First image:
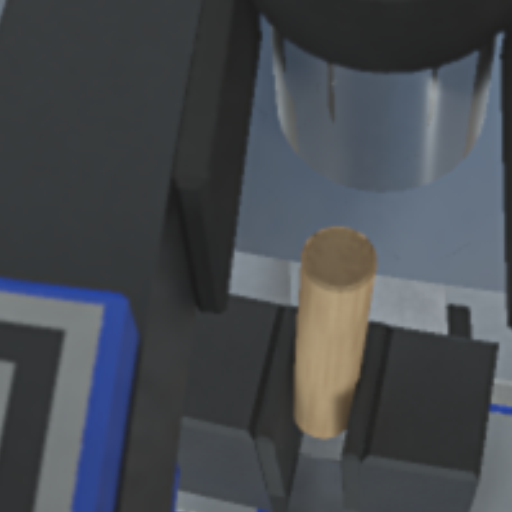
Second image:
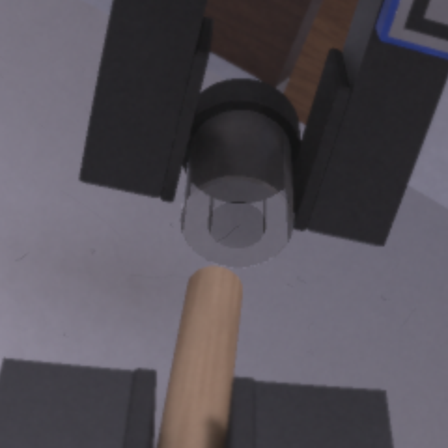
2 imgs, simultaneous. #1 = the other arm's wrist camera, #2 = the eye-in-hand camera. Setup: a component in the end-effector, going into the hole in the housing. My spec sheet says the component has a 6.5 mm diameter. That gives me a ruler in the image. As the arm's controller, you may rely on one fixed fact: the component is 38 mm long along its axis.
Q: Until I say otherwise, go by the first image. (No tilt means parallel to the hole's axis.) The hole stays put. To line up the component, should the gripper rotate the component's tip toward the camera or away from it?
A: Rotate the tip 3° toward the camera.
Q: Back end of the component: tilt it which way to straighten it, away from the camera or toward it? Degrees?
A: Away from the camera, 3°
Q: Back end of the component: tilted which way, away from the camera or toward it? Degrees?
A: Toward the camera, 3°
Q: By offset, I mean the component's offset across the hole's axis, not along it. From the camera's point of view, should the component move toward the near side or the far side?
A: Toward the far side.
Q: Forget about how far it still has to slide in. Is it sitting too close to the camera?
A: Yes
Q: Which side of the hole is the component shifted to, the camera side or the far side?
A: The camera side, 4.0 mm.
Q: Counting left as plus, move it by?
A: -3.2 mm
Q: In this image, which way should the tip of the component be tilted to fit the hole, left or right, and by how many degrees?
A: Left, 4 degrees
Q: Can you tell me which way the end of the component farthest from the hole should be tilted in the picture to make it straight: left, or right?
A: Right
